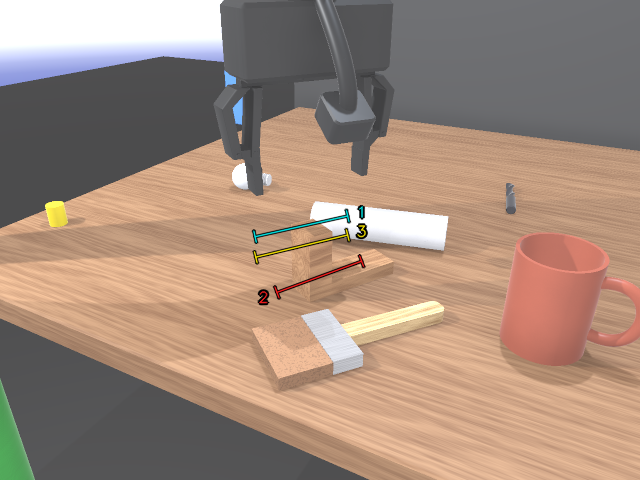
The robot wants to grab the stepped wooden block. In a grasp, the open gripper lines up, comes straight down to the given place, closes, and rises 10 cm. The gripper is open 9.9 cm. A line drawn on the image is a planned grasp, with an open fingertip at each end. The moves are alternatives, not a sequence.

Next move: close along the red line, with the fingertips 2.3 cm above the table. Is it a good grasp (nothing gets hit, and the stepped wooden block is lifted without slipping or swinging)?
Yes

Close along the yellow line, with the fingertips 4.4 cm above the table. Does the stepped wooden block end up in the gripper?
Yes

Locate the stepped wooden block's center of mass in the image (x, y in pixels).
(329, 264)
